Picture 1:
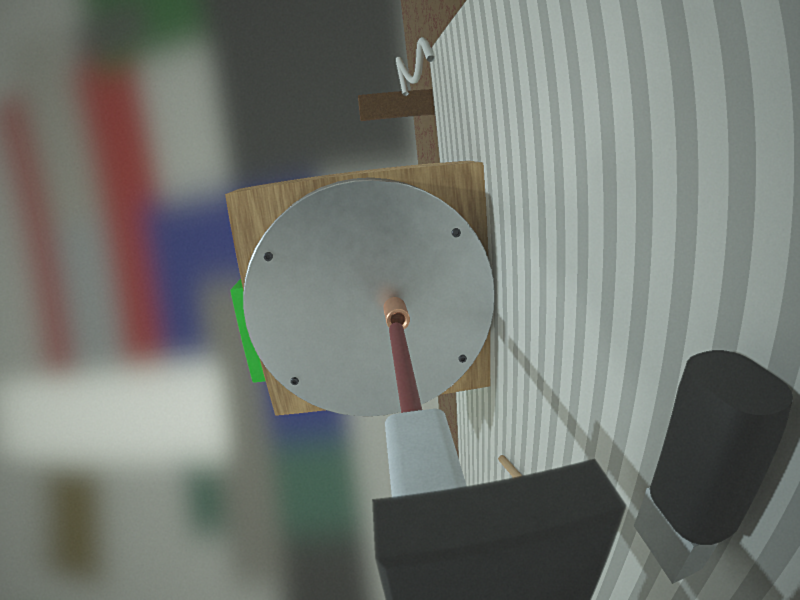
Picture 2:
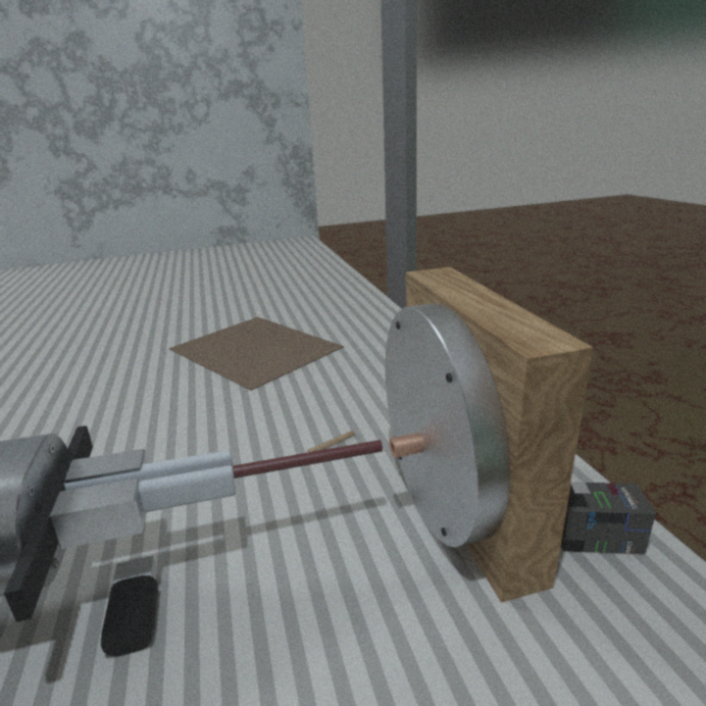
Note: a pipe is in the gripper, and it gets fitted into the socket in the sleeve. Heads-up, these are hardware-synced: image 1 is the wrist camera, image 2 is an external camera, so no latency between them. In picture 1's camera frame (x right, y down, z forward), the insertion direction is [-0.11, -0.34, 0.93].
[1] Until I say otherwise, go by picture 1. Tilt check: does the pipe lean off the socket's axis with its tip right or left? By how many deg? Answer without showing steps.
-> right, 1.5°

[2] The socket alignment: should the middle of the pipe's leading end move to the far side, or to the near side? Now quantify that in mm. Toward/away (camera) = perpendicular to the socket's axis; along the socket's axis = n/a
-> near side, 2 mm

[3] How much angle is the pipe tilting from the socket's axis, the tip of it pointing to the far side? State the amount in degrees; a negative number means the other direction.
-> 0.7
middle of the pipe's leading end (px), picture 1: (396, 329)
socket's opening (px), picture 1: (398, 320)
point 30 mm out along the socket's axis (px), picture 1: (405, 347)
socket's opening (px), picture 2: (392, 448)
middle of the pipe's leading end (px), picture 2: (380, 445)
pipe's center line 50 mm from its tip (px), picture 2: (294, 461)
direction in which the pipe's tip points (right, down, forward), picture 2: [0.97, -0.13, 0.23]
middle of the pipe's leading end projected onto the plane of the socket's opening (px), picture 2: (391, 443)
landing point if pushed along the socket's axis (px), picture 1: (394, 324)

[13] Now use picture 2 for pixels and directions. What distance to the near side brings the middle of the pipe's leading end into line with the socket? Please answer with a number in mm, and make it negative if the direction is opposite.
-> 0

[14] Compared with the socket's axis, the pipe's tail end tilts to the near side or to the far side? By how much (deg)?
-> near side, 1.3°
